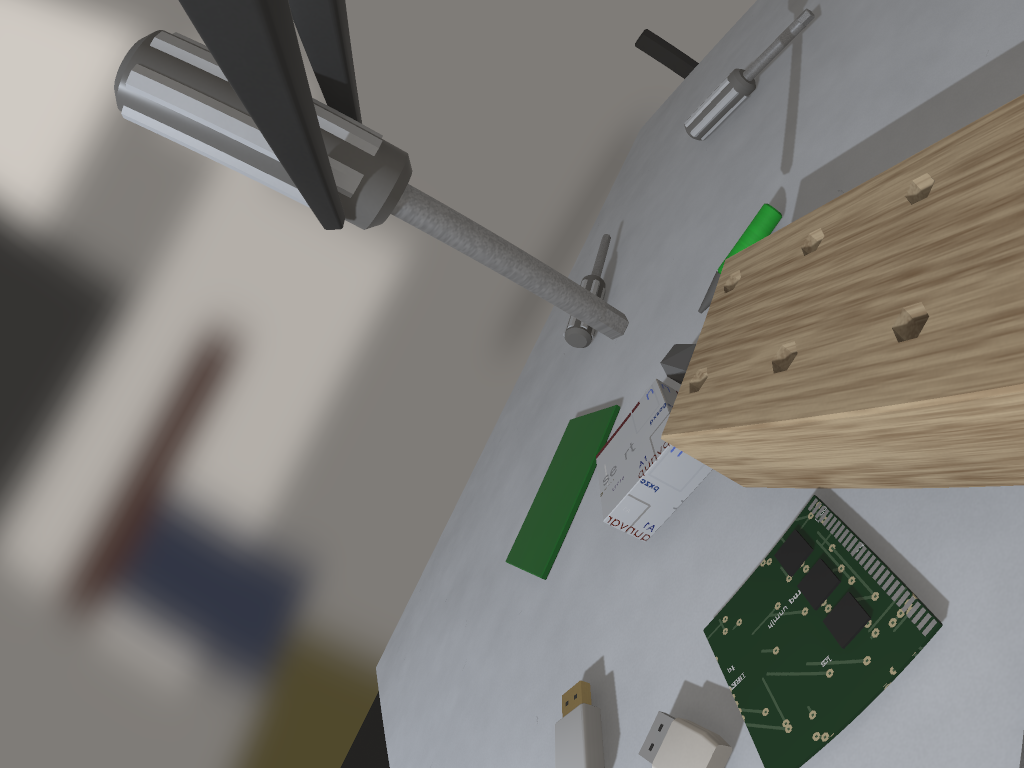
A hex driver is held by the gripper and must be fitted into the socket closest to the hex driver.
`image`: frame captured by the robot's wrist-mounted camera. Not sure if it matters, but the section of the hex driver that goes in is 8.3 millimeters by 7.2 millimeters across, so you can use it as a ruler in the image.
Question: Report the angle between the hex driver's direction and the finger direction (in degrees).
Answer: 54

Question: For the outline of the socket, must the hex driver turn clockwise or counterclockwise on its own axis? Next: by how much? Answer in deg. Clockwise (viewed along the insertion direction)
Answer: 15° clockwise

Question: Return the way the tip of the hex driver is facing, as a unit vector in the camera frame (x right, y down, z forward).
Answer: [0.80, 0.38, 0.46]

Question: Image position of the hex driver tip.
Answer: (619, 327)

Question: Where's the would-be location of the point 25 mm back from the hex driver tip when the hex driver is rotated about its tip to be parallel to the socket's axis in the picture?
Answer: (546, 283)

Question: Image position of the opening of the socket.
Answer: (698, 380)

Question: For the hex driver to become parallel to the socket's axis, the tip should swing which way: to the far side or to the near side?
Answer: near side

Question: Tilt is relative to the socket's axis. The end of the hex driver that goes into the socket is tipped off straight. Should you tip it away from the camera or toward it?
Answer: toward

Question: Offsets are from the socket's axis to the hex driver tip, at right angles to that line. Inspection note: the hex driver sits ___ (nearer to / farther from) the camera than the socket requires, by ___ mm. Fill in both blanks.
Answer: Farther from, 10.2 mm

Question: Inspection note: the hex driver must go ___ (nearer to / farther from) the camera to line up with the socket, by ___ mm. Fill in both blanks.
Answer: Nearer to, 10.2 mm

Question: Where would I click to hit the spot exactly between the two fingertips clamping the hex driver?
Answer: (346, 184)

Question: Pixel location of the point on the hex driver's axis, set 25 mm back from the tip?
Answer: (553, 287)

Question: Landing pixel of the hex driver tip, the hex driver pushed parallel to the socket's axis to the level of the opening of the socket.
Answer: (687, 370)

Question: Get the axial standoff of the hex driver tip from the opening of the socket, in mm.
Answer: 25.3

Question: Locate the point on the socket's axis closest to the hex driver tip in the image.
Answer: (627, 335)
